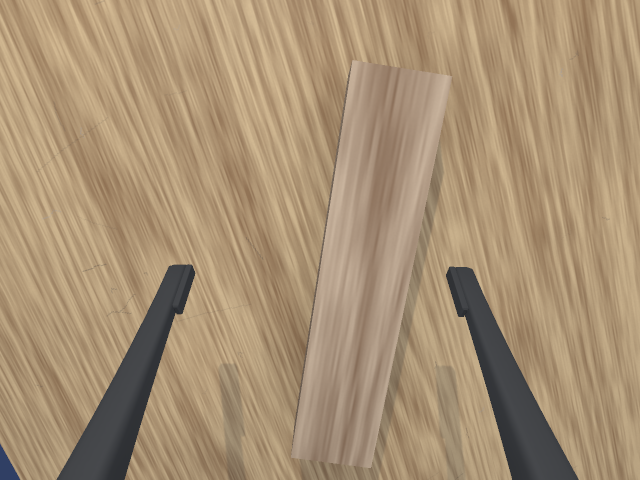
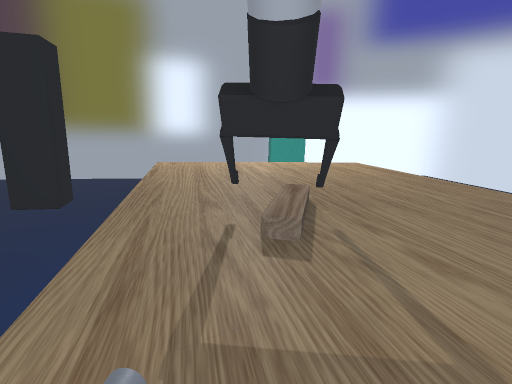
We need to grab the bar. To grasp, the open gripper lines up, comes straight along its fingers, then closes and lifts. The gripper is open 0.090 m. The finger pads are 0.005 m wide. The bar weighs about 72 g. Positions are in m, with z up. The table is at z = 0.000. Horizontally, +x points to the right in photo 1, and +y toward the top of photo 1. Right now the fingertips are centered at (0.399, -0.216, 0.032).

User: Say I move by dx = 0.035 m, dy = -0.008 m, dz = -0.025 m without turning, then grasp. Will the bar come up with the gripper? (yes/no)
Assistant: yes
